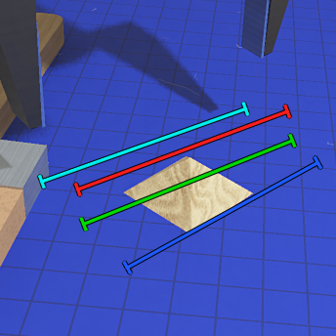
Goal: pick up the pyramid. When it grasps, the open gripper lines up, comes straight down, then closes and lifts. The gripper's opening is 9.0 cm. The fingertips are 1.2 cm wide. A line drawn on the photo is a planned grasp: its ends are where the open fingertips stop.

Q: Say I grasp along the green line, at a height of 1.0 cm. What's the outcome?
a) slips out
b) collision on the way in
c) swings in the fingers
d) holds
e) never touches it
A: a
